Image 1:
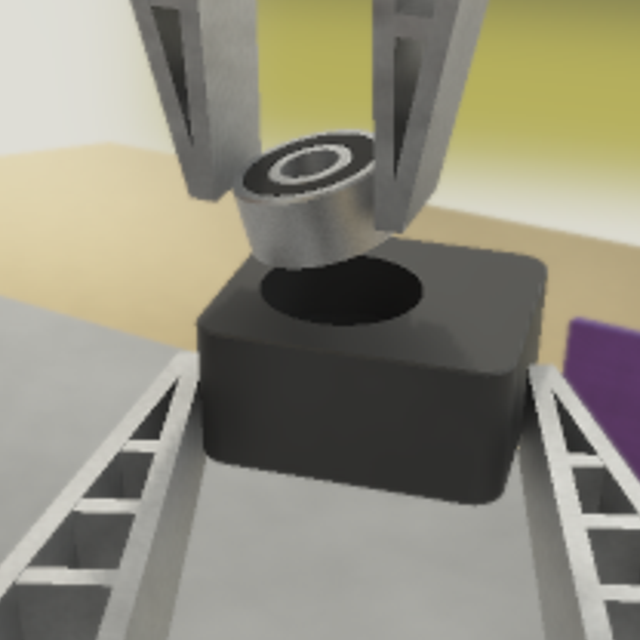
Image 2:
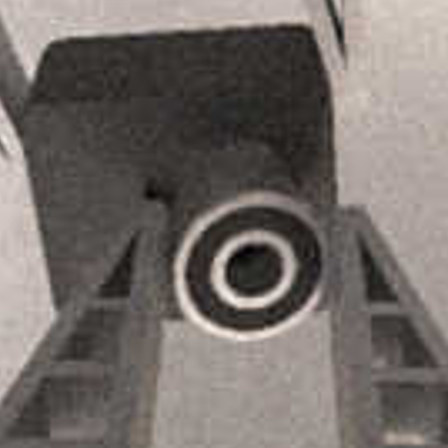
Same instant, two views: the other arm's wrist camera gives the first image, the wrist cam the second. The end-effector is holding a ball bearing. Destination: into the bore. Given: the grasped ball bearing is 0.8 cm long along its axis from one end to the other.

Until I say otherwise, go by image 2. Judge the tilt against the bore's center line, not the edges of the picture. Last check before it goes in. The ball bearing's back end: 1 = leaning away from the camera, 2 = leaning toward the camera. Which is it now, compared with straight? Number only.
2
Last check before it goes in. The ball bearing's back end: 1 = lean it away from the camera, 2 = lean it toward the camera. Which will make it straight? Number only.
1
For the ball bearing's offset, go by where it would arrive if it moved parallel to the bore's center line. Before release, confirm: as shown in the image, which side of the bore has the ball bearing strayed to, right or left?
Right
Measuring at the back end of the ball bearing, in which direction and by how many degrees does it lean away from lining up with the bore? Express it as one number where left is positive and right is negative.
-13°
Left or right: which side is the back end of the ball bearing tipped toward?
Right
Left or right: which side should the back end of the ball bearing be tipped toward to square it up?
Left
